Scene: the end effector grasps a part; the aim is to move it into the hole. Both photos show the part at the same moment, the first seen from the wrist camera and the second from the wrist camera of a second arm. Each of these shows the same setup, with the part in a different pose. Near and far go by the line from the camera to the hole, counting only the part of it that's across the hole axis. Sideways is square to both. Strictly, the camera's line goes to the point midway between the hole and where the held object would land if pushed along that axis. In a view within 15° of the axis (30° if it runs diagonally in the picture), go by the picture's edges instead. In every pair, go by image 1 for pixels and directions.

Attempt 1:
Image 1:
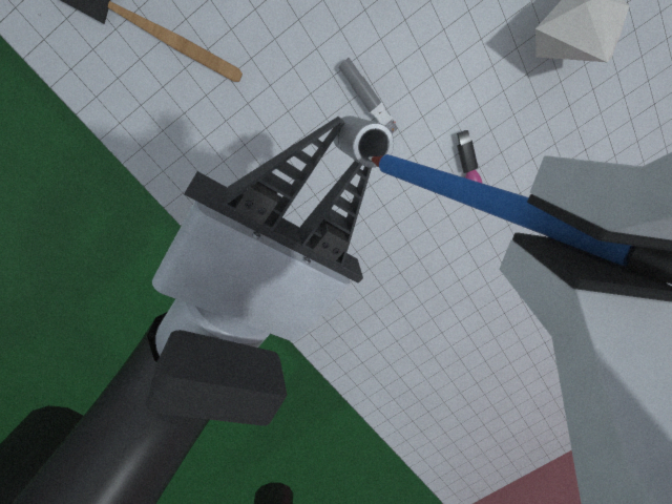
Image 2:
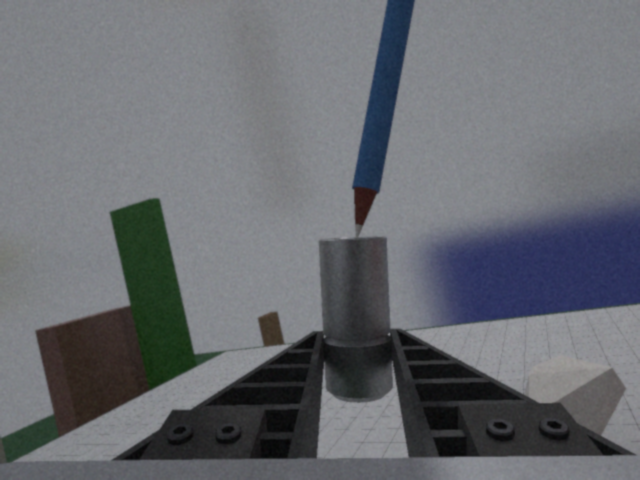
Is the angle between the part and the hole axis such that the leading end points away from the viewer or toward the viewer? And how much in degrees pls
14 degrees toward

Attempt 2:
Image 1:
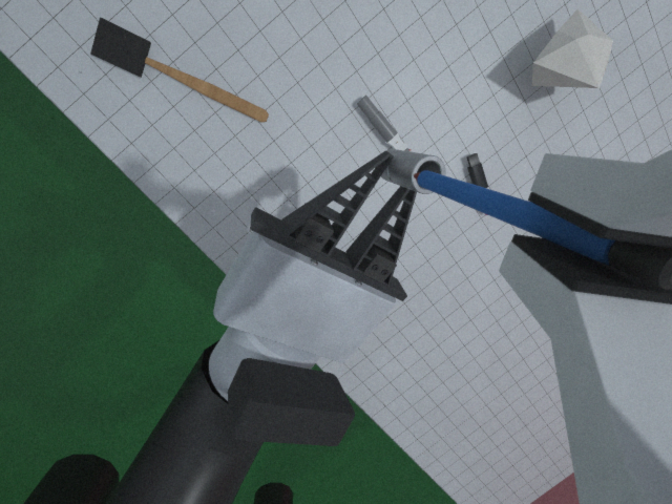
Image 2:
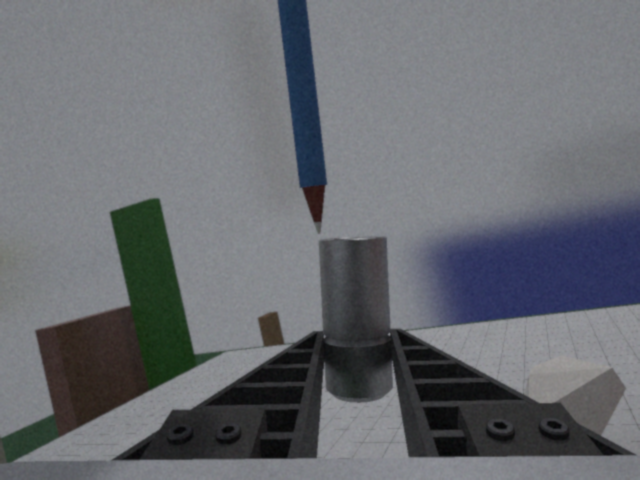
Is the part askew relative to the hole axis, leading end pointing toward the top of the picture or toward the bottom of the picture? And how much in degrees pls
2 degrees up
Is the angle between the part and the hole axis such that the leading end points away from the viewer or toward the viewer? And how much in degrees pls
4 degrees away
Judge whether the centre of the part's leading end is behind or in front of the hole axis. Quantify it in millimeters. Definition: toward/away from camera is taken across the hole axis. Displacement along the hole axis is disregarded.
10.0 mm in front

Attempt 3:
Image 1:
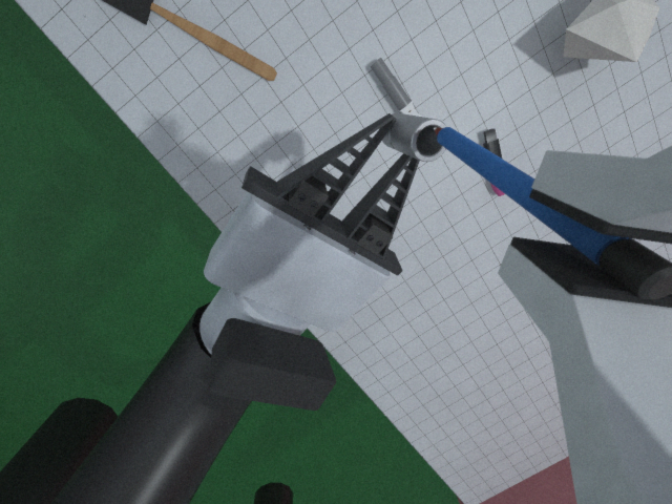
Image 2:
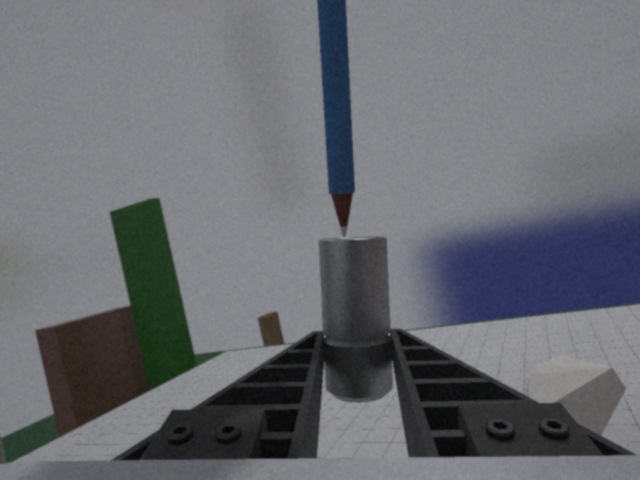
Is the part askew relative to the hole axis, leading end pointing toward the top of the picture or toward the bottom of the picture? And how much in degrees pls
9 degrees up
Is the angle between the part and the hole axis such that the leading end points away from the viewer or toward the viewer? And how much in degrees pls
4 degrees away

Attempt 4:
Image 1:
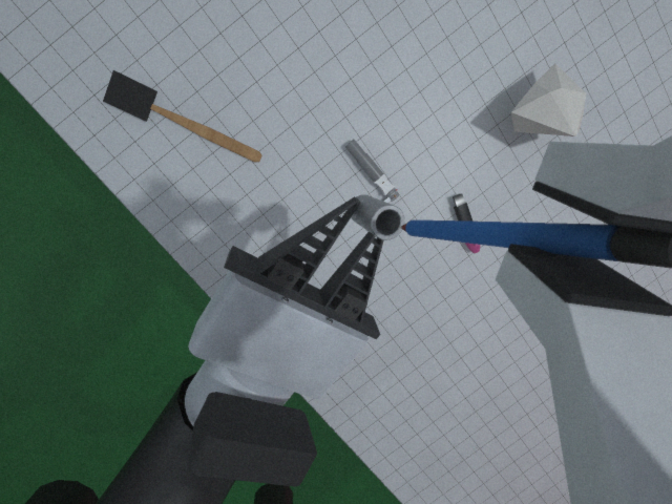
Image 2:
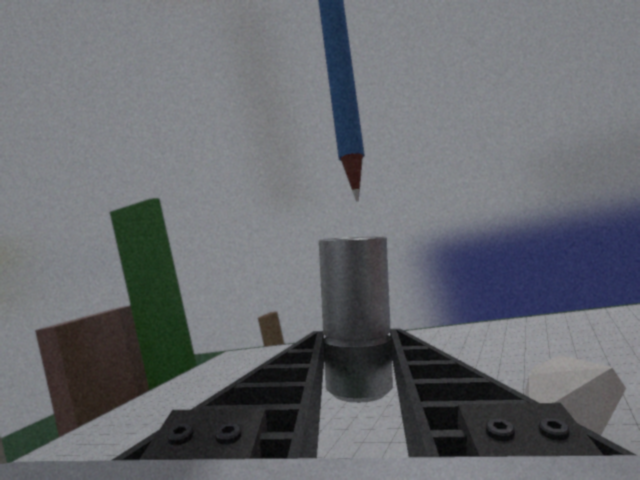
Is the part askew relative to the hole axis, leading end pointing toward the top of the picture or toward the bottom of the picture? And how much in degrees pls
10 degrees down
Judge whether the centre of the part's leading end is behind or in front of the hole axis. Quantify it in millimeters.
2.0 mm behind

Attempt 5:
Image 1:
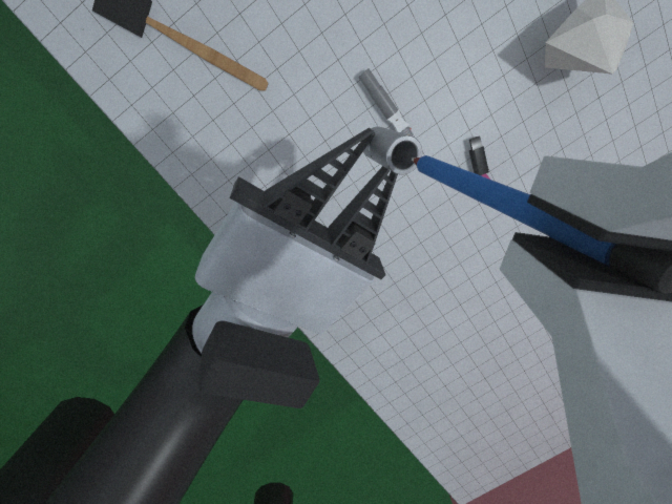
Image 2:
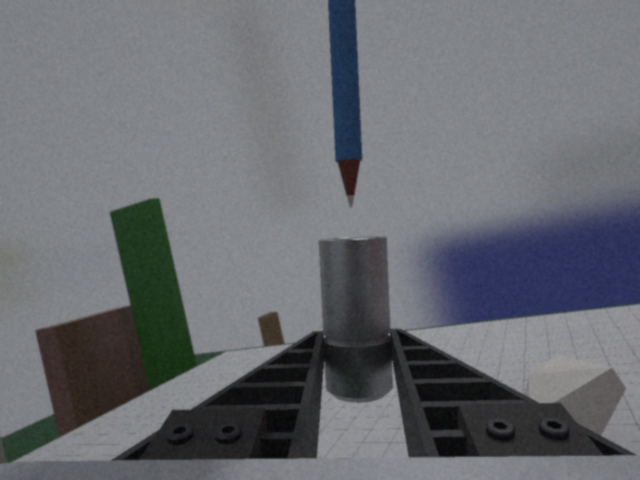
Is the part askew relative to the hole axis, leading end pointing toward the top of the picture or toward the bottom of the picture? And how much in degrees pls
0 degrees
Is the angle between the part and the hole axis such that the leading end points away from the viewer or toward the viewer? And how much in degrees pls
0 degrees
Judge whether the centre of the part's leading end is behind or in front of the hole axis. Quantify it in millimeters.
0.0 mm

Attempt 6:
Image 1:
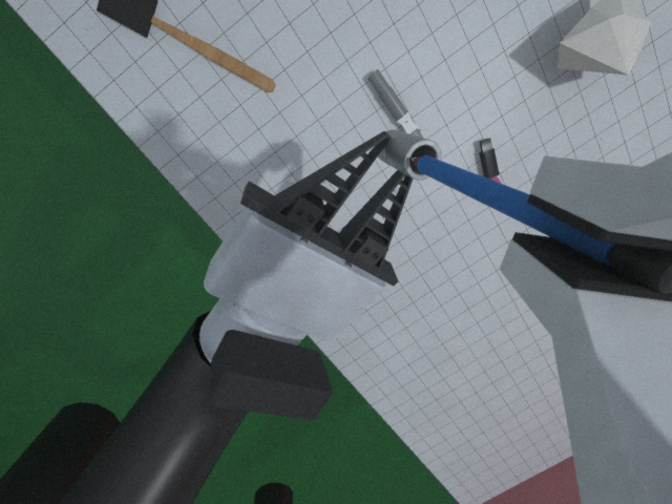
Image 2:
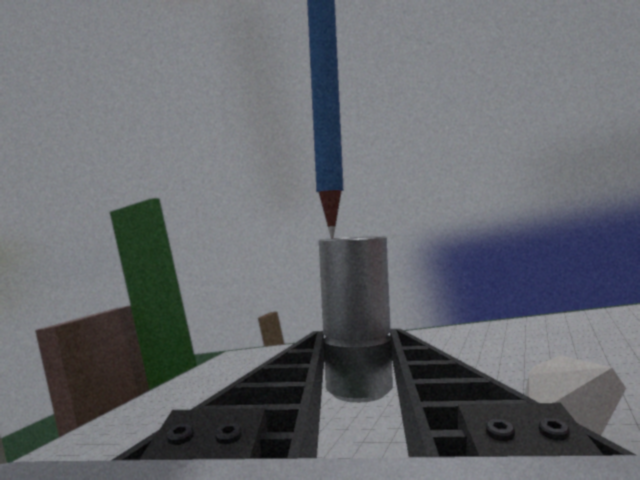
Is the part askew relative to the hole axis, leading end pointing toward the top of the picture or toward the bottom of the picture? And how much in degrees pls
0 degrees
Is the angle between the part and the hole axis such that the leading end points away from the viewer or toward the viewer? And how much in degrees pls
0 degrees
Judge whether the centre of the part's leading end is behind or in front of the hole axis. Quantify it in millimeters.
6.1 mm in front
